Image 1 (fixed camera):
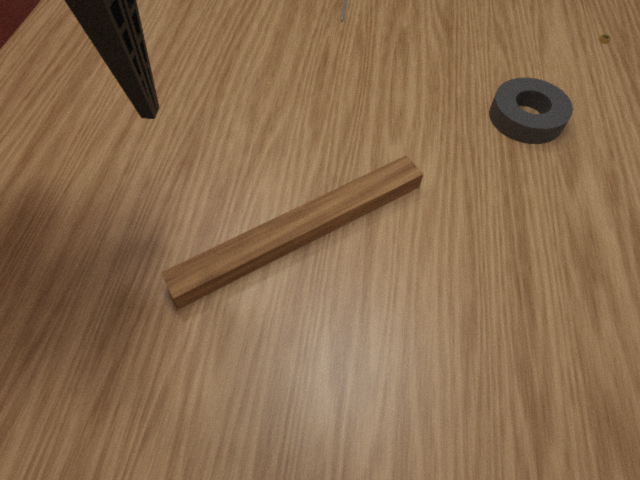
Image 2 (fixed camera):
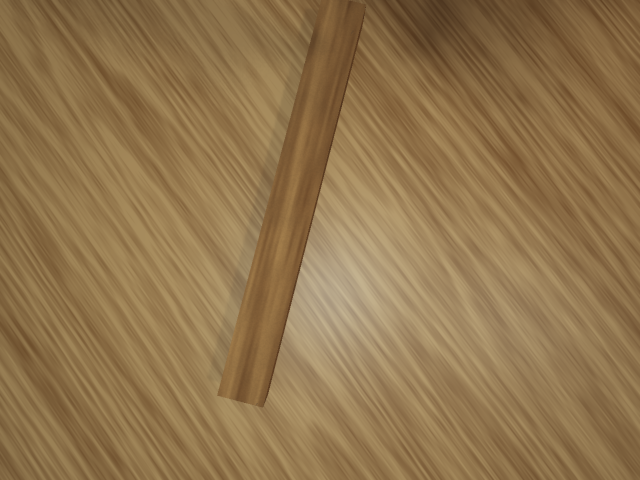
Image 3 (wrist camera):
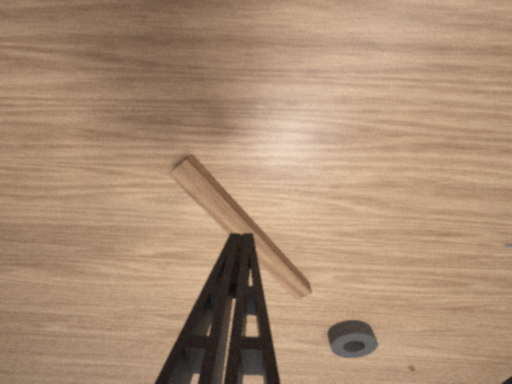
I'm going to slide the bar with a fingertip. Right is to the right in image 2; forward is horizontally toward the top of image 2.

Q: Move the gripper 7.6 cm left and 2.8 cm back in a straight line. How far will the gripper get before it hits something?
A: All the way
